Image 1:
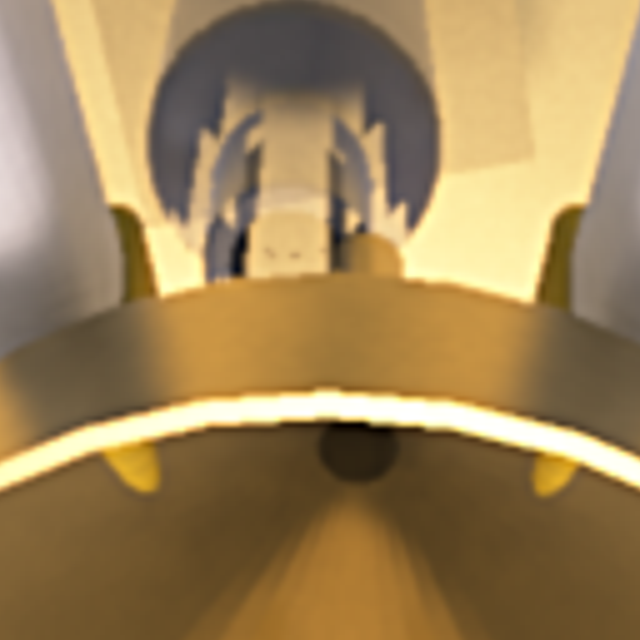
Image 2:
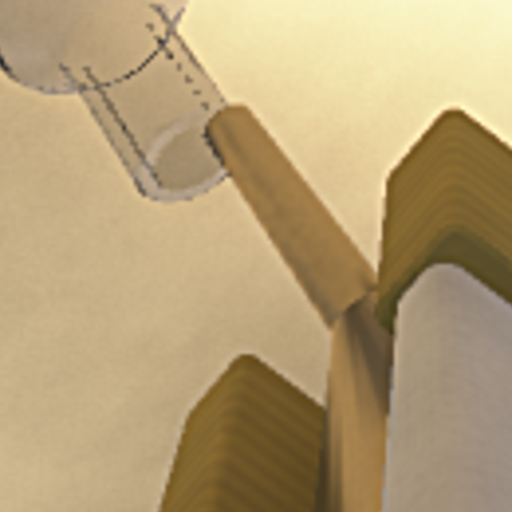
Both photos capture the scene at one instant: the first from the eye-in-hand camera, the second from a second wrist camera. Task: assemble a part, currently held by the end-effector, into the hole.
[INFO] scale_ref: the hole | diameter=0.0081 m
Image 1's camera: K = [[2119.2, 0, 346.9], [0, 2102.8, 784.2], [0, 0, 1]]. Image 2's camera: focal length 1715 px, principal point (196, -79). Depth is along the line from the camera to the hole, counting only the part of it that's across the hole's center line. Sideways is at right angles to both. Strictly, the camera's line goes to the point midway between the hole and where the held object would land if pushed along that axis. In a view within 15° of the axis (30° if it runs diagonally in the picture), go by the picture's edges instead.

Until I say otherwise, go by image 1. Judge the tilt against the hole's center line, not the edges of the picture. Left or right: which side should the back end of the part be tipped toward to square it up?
Right
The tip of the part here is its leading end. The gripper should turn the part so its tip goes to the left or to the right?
So the tip goes to the left.
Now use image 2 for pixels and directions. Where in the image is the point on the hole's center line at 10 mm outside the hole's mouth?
(239, 229)
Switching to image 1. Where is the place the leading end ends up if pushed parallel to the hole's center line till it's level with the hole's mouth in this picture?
(366, 261)
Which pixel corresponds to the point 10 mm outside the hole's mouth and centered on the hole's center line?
(285, 323)
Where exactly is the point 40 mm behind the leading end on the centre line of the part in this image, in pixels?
(351, 599)
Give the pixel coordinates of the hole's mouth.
(288, 267)
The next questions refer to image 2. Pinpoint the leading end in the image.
(227, 123)
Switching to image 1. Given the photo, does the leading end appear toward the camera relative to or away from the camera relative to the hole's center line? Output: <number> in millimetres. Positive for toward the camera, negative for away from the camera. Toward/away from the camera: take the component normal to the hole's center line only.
0.5
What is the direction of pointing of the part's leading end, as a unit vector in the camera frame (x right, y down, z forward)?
[0.03, -0.63, 0.77]
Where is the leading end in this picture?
(367, 267)
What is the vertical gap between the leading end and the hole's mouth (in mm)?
1.2 mm
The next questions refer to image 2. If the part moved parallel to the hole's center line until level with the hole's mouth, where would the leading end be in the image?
(221, 115)
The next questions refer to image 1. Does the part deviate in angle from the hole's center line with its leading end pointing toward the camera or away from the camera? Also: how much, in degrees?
toward, 5°
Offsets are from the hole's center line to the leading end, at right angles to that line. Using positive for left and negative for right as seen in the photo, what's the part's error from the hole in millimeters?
-5.3 mm
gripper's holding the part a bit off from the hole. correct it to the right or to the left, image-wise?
to the left
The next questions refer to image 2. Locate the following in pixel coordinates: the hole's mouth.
(192, 158)
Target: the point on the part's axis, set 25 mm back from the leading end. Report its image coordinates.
(368, 323)
